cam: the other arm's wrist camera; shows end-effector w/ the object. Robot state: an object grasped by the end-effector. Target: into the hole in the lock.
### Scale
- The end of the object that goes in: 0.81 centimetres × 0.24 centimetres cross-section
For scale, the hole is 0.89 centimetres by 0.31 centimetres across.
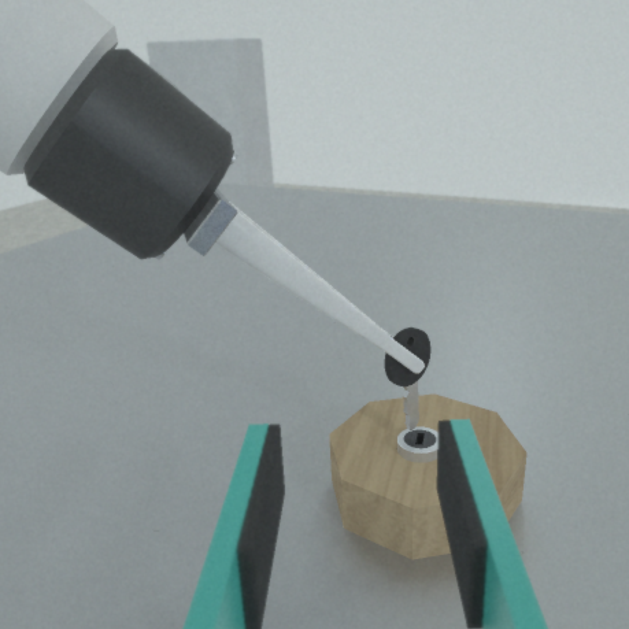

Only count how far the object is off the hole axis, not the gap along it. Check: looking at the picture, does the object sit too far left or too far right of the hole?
Too far left

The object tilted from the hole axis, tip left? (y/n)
No

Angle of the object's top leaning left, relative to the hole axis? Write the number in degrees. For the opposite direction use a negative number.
3

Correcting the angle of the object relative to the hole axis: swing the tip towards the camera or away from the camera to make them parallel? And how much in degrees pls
Away, 2 degrees

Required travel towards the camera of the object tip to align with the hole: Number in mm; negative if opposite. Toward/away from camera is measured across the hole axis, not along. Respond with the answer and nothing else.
3.4

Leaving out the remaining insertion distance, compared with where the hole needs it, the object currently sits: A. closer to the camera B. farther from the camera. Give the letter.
B

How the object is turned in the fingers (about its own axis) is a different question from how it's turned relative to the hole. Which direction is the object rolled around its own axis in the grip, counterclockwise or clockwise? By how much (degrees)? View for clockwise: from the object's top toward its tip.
Unclear from this view: probably between 2 degrees counterclockwise and 32 degrees counterclockwise. A closer look or another angle would help.

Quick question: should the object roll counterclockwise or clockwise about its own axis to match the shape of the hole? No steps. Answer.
Counterclockwise

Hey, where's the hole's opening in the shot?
(420, 438)

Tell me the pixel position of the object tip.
(411, 428)

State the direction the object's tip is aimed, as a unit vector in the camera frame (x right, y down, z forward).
[0.07, 0.92, 0.39]

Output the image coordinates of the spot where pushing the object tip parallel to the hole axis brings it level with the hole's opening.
(411, 434)
